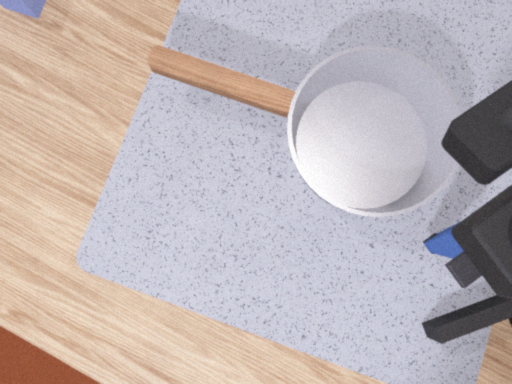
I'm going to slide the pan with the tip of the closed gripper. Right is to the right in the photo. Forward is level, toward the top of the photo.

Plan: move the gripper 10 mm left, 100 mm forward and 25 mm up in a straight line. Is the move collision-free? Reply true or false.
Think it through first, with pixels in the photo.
Path of the gripper's tip: [432, 243] to [426, 133]
Height above the table: 15 mm to 40 mm
After 36 mm, a finger hits the pan at [431, 197].
Answer: false
